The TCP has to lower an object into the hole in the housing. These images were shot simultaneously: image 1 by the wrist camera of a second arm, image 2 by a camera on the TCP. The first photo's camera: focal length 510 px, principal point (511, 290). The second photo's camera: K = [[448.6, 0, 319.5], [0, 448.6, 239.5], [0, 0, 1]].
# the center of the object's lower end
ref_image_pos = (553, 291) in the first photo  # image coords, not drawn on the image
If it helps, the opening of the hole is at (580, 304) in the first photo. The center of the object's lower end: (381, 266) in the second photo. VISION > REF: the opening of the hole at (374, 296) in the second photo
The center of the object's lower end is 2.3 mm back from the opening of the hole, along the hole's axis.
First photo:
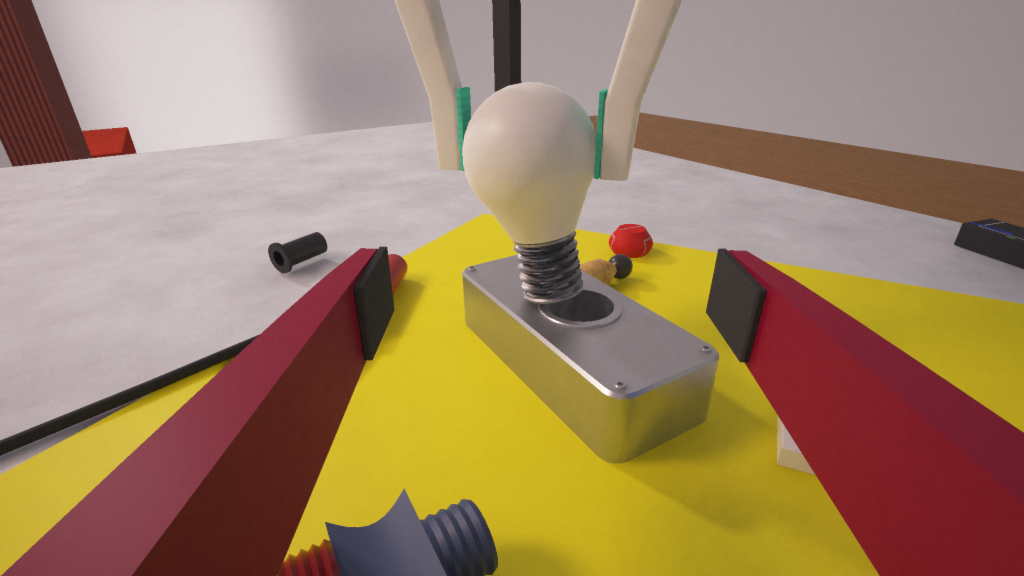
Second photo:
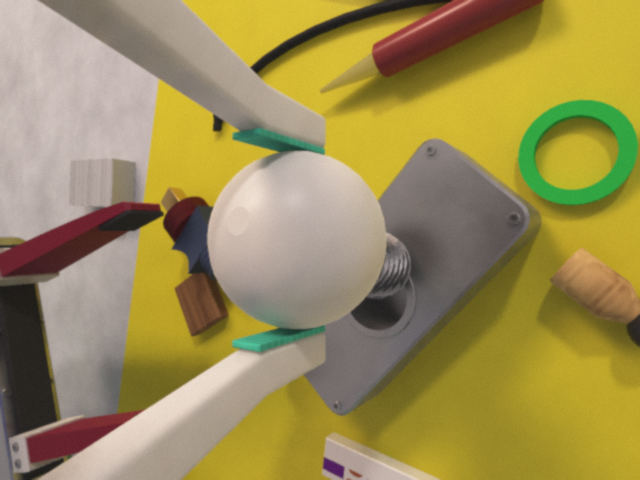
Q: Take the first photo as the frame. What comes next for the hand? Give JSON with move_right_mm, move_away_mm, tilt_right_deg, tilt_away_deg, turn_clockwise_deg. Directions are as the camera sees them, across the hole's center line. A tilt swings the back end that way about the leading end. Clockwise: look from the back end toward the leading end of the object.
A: {"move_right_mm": 11.1, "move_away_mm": -6.2, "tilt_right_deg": 10, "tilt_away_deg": -3, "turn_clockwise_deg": 0}
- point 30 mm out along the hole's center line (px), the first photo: (583, 235)
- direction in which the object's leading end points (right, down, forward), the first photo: [0.19, 0.90, 0.38]
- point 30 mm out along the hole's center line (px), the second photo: (335, 305)
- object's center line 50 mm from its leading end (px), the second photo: (310, 244)
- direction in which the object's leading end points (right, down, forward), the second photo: [0.54, 0.18, 0.82]
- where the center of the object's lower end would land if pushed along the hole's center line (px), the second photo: (384, 266)
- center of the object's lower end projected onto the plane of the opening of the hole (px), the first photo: (553, 296)
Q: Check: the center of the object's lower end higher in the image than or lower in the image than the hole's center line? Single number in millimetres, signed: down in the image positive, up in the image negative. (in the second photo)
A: -11
